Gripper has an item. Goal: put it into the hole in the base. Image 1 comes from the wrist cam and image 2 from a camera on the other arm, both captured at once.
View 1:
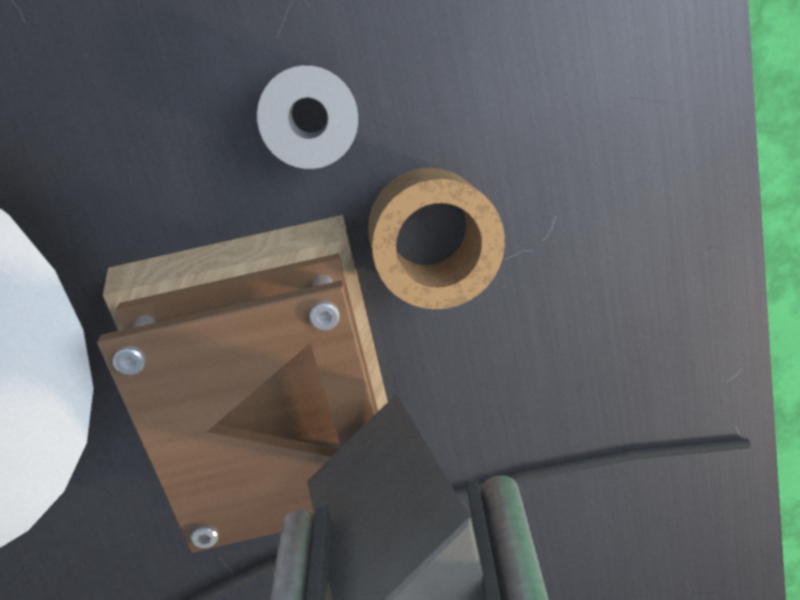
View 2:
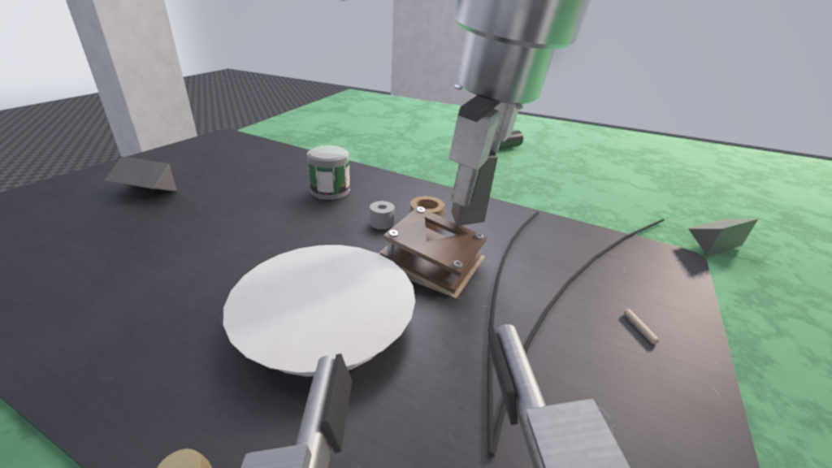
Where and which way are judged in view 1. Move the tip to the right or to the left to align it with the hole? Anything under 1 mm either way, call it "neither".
Left
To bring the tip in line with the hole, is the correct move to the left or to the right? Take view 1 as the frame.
Left
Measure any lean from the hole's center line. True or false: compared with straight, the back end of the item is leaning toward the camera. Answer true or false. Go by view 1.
true
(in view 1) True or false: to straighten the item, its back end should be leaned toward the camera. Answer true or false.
false
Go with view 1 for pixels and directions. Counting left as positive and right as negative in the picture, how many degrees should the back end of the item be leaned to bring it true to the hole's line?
7°
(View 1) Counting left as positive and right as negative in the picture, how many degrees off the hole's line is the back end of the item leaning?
-7°
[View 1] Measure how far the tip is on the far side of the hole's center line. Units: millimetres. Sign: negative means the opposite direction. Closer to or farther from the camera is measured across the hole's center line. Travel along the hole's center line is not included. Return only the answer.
+9.9
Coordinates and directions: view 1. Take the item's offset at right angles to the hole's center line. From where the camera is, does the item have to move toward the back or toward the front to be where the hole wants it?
front
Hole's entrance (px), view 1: (287, 413)
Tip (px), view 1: (375, 457)
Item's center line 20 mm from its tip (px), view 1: (394, 501)
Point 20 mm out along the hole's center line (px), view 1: (285, 466)
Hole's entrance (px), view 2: (437, 230)
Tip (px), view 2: (463, 220)
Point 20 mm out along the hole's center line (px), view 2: (443, 208)
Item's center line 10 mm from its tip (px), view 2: (466, 208)
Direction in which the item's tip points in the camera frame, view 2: [-0.12, 0.91, 0.41]
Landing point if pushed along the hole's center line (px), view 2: (461, 227)
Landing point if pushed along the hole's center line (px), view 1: (373, 440)
